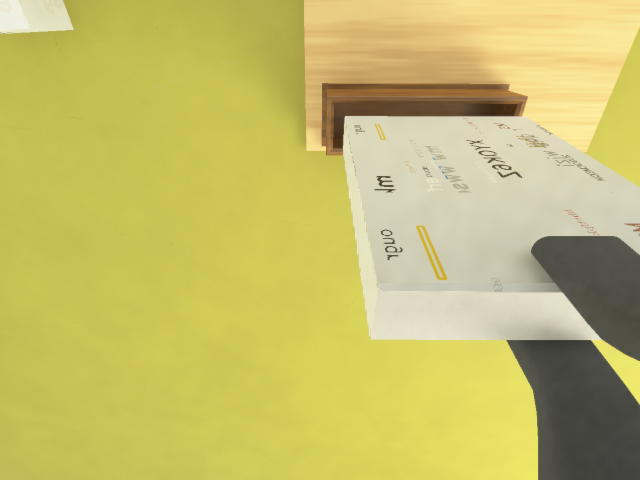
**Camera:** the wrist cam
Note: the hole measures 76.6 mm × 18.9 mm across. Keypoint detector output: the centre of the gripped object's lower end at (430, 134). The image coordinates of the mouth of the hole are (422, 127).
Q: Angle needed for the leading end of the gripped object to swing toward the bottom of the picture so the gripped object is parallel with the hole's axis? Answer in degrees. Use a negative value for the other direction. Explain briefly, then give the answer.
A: Leading end at (430, 134)
50 mm back along its center line: (474, 191)
If it were straight, that would be at (478, 177)
The difference has a component of 15.3 px toward the bottom of the picture
At about 3.28 px/mm, that's 15.3 / 3.28 = 4.7 mm
Its back end leans asin(4.7 / 50) = 5° that way, so its leading end points toward the top of the picture
Answer: 5
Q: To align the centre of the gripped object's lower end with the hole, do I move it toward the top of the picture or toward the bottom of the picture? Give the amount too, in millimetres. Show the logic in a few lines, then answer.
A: Leading end at (430, 134), hole at (422, 127)
Gap along the axis ≈ 4.5 mm
Pushed straight in, it lands at (427, 131)
Its miss has a component of 4.0 px toward the bottom of the picture
Scale that way ≈ 2.41 px/mm
Offset = 4.0 / 2.41 = 1.7 mm
Answer: up, 1.7 mm
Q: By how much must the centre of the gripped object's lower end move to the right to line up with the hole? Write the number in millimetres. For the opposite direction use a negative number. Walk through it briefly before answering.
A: Leading end at (430, 134), hole at (422, 127)
Gap along the axis ≈ 4.5 mm
Pushed straight in, it lands at (427, 131)
Its miss has a component of 5.5 px to the right
Scale that way ≈ 2.33 px/mm
Offset = 5.5 / 2.33 = 2.4 mm
Answer: -2.4
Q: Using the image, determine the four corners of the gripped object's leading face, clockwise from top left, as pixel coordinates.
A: (345, 117), (522, 118), (510, 149), (344, 148)
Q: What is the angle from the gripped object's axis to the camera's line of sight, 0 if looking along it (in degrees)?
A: 26 deg
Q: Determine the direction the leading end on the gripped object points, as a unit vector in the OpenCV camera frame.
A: [0.00, -0.60, 0.80]
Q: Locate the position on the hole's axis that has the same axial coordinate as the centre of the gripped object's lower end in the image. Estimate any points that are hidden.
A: (425, 130)
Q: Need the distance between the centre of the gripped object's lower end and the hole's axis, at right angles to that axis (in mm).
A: 2.9 mm
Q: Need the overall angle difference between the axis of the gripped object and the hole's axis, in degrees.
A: 5 deg
